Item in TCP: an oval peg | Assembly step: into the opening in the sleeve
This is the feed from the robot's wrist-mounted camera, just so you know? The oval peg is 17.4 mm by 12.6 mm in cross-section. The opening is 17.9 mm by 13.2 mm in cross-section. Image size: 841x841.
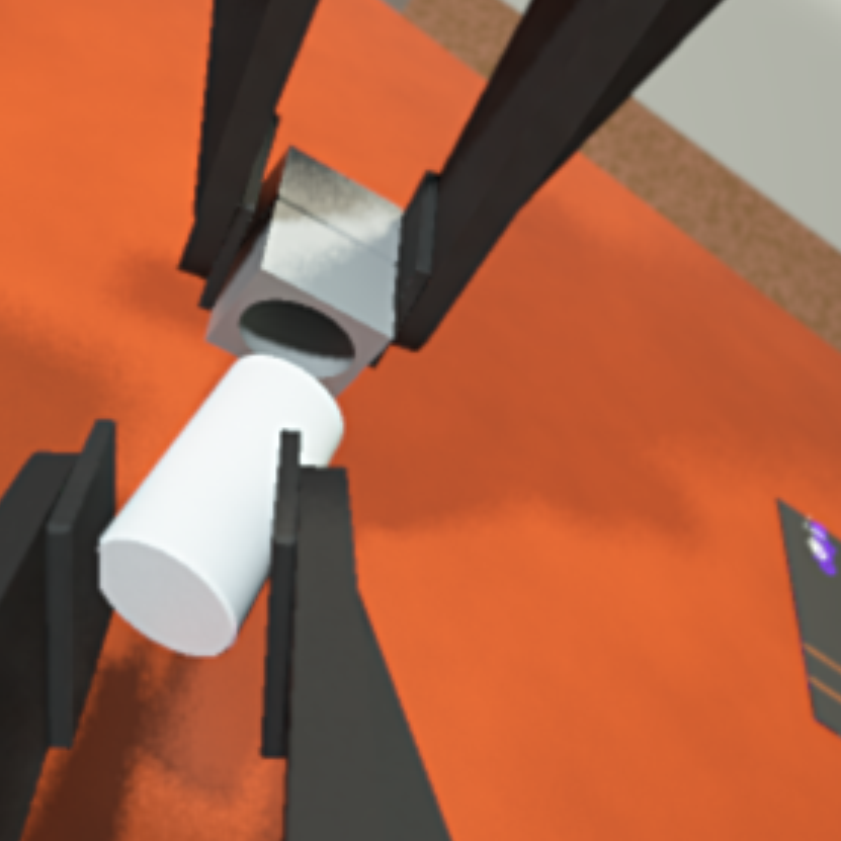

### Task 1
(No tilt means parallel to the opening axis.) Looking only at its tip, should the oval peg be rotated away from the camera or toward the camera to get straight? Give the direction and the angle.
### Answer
Toward the camera, 11°
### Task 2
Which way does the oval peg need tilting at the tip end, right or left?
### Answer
Left
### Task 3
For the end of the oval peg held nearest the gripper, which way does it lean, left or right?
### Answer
left
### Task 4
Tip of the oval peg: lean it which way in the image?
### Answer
Left
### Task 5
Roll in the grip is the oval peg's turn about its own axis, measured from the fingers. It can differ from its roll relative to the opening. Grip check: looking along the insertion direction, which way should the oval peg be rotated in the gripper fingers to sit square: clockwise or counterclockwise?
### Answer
Counterclockwise
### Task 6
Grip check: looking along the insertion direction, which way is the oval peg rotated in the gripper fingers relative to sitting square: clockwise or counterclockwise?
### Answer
Clockwise
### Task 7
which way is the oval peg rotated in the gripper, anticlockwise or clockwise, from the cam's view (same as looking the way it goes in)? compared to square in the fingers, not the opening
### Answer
clockwise
